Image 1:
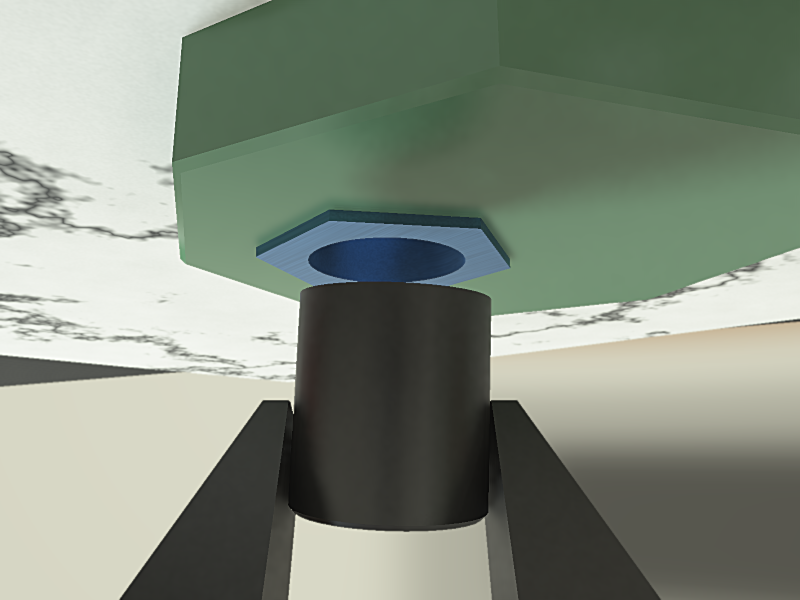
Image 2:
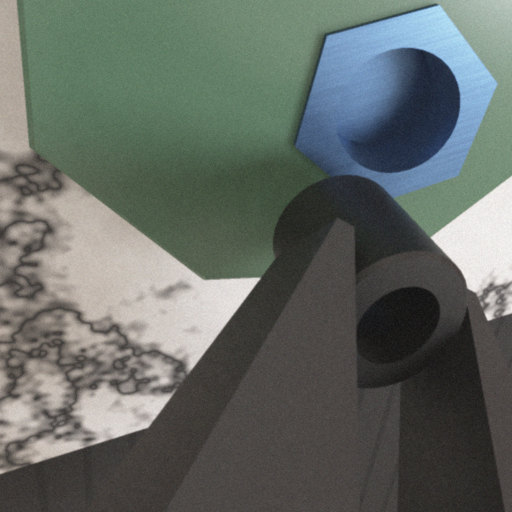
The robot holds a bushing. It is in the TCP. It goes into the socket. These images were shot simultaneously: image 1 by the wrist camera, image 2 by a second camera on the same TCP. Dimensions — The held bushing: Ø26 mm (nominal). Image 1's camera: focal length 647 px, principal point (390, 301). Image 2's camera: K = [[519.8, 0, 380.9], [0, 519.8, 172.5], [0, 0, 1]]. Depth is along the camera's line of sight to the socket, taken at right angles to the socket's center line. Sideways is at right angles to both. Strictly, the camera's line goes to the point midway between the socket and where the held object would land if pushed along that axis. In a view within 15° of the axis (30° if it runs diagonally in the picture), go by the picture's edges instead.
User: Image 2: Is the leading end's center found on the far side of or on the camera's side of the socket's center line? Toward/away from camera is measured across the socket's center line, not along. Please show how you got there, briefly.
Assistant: Image 2: leading end at (337, 234), socket at (400, 113)
Image 1: leading end at (395, 298), socket at (386, 262)
Let g be the gap along the axis, d the offset away from image 2's camera, and s the offset to the right in image 2
s ≈ -24.5 mm
In image 2 it looks 8.3 mm out along the axis: 0.51 g + 0.84 d + 0.19 s = 8.3
In image 1 it looks 4.9 mm out along the axis: 0.96 g - 0.1 d + 0.27 s = 4.9
Solving: g = 12.8 mm, d = 7.7 mm
Final answer: far side
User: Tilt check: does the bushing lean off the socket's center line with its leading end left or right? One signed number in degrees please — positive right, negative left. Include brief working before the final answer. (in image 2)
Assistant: Leading end at (337, 234)
20 mm back along its center line: (377, 294)
If it were straight, that would be at (367, 300)
The difference has a component of 11.3 px right
At about 5.98 px/mm, that's 11.3 / 5.98 = 1.9 mm
Its back end leans asin(1.9 / 20) = 5° that way, so its leading end points left
Final answer: -5
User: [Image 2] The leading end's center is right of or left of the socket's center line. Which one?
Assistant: left
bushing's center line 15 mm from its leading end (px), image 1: (391, 408)
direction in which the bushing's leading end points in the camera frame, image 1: [0.04, -0.99, 0.14]
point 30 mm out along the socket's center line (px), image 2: (464, 179)
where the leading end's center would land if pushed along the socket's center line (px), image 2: (322, 202)
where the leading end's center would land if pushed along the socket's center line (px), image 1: (395, 210)
